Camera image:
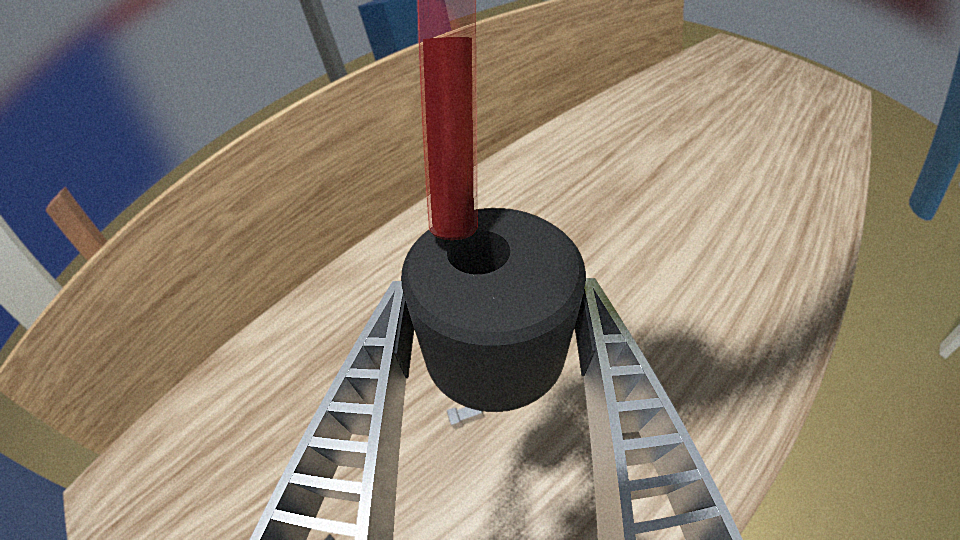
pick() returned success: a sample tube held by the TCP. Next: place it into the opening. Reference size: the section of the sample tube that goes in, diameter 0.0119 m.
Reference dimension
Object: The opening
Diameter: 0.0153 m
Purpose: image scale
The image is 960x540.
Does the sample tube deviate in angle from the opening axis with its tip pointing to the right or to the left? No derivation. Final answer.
Left
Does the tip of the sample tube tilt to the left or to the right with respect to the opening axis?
Left
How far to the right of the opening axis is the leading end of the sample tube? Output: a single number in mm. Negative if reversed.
-6
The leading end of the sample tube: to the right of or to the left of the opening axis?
Left
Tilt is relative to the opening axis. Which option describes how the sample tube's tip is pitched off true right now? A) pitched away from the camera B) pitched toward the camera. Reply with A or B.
B
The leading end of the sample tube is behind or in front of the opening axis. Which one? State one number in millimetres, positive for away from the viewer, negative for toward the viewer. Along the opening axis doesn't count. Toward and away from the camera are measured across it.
5
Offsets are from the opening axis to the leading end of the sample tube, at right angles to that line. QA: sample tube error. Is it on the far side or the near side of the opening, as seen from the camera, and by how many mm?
Far side, 5 mm
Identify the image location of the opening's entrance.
(478, 251)
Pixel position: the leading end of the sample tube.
(453, 230)
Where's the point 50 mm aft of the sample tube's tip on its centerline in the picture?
(446, 14)
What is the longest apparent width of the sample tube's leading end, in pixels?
44 px
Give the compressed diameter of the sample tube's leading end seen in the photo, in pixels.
19 px
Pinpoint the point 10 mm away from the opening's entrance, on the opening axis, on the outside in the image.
(476, 218)
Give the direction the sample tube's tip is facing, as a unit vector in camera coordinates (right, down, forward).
[0.01, 0.85, 0.53]
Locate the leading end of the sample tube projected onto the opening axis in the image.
(477, 240)
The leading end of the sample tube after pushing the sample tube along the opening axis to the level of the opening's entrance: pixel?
(454, 240)
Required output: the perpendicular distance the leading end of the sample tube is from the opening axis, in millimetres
7 mm
